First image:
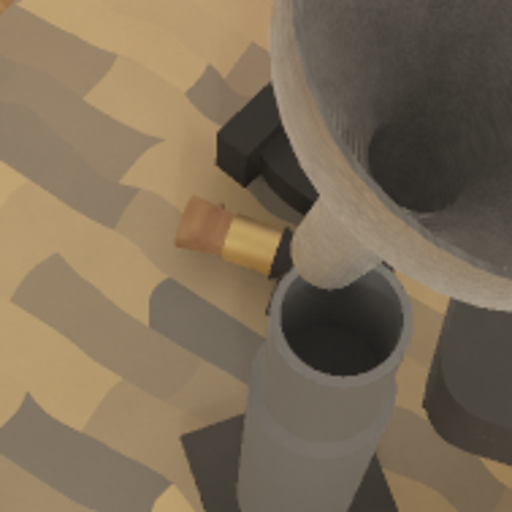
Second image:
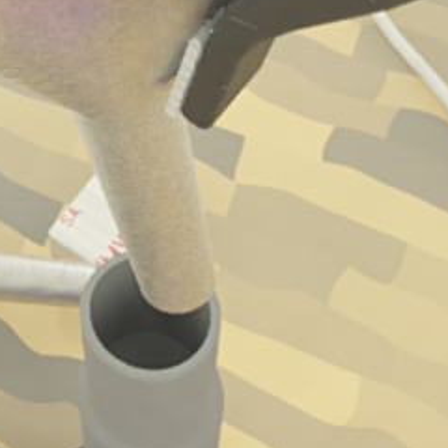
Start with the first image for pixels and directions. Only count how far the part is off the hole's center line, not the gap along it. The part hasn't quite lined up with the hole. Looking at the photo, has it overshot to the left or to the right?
It has overshot to the left.

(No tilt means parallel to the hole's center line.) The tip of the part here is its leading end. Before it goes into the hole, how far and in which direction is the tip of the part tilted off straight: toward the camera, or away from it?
7° away from the camera

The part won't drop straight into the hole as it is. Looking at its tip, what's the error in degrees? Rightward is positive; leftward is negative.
-11°

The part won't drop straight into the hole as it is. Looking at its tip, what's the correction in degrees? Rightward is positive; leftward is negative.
+11°

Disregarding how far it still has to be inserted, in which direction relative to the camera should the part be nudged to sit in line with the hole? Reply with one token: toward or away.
toward
